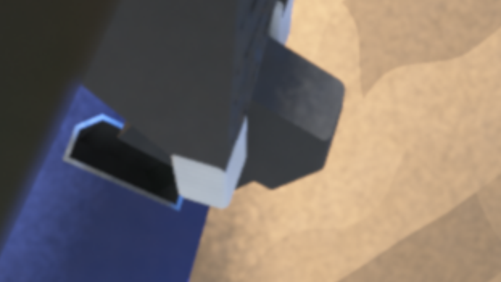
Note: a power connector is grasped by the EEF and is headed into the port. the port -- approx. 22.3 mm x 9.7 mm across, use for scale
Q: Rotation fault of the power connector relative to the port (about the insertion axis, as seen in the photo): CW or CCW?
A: CW
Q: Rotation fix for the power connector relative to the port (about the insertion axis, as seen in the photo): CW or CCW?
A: CCW
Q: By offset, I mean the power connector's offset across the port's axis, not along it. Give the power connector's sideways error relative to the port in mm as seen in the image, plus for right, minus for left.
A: +5 mm
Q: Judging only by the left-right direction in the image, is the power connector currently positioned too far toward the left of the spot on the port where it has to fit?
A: No
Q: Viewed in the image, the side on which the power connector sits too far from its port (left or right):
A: Right
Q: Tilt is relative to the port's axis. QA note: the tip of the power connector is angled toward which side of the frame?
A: Right
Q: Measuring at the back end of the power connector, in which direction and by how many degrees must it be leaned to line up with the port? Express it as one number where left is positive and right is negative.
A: -3.3°
